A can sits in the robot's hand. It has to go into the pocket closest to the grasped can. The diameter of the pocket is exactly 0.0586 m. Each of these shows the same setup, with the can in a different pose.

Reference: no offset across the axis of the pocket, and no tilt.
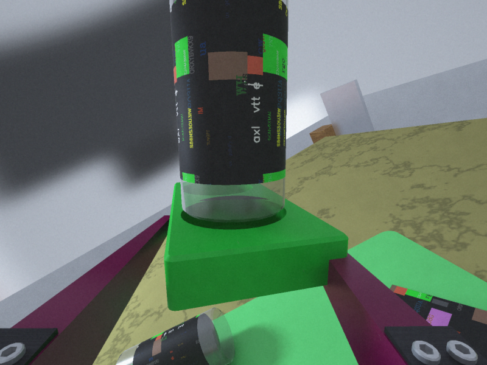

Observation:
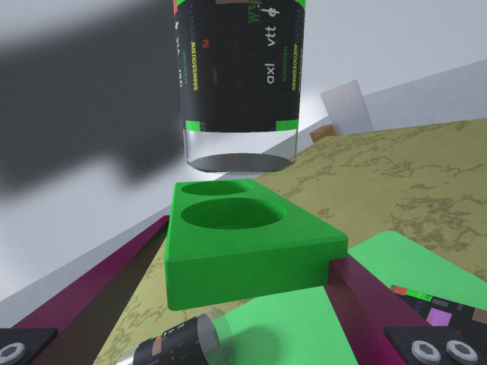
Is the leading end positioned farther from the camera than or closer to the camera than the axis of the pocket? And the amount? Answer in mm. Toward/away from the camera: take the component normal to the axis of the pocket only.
Closer, 5.3 mm
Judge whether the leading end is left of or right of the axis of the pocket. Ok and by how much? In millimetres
Right, 4.4 mm
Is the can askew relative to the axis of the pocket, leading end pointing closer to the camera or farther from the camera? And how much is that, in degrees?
Farther, 6 degrees
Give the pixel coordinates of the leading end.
[241, 161]
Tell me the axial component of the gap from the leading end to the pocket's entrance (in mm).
27.9 mm

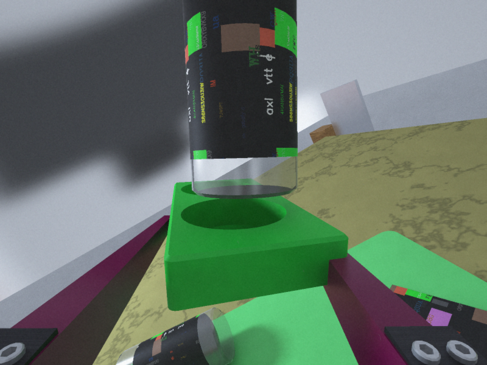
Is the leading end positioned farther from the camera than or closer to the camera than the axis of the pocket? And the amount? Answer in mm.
Closer, 2.3 mm
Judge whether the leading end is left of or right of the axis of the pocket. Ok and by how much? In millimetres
Right, 6.3 mm
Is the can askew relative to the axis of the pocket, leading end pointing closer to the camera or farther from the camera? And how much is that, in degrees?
Closer, 5 degrees
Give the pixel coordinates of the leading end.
[244, 190]
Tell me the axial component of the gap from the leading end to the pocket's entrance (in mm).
11.9 mm
